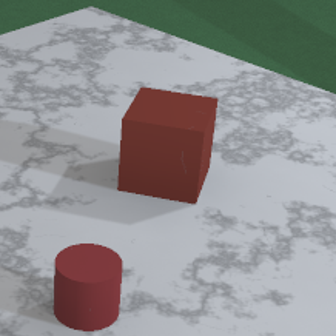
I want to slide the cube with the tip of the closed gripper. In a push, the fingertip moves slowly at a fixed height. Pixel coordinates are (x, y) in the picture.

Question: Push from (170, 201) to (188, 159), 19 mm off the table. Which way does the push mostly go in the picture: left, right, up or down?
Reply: up

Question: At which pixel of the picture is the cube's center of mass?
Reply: (167, 144)

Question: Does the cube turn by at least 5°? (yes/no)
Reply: yes
